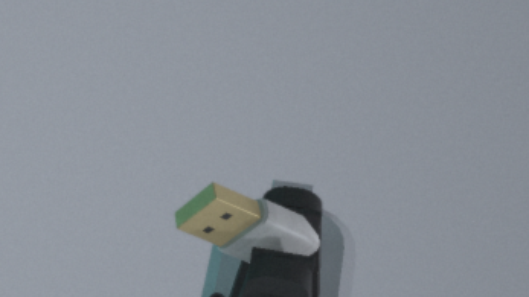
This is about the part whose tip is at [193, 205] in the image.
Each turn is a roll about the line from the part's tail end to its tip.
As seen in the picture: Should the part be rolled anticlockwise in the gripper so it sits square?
no
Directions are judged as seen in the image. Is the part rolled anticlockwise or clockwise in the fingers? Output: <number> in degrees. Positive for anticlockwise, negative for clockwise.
17
